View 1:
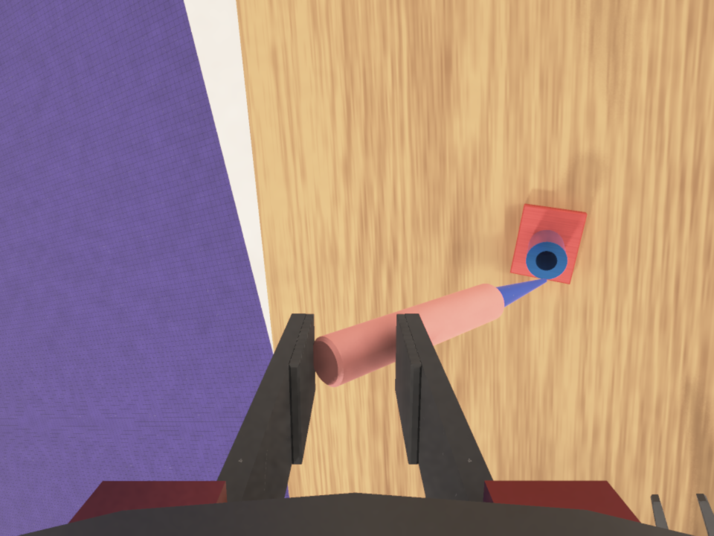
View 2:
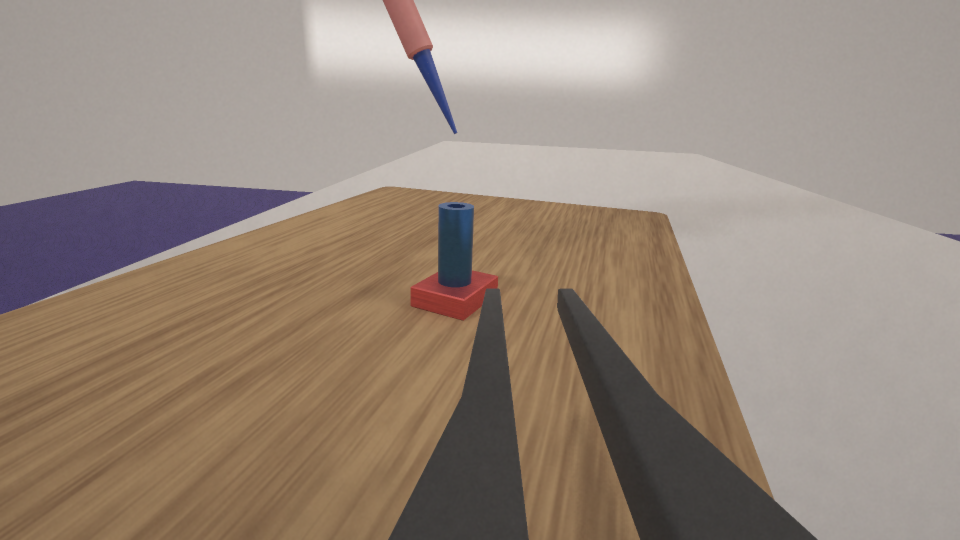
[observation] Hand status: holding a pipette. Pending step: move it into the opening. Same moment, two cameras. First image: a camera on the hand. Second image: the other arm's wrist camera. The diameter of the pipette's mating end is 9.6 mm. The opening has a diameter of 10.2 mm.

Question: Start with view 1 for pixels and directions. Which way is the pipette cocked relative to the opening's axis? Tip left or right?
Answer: right

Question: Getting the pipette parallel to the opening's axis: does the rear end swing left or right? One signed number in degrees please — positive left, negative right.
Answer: -27

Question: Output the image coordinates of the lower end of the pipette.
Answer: x=544, y=280

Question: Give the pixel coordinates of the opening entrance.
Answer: x=546, y=260

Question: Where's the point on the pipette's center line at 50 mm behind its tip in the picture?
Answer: x=476, y=305

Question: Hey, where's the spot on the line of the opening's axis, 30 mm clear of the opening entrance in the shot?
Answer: x=546, y=273

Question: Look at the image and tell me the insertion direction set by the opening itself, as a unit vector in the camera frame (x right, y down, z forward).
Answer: [0.38, -0.21, 0.90]

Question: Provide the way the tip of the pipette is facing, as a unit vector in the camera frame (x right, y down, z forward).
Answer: [0.76, -0.17, 0.63]

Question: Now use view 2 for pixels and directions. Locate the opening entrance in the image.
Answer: x=456, y=205

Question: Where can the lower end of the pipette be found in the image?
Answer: x=455, y=133

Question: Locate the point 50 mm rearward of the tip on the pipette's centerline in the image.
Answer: x=414, y=38

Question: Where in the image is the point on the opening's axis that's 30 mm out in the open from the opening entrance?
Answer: x=457, y=149

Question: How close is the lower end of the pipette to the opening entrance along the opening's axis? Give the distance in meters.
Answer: 0.0383 m

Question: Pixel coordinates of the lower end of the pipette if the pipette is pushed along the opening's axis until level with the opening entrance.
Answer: x=454, y=206

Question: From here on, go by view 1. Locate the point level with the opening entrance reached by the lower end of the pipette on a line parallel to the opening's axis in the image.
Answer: x=544, y=262
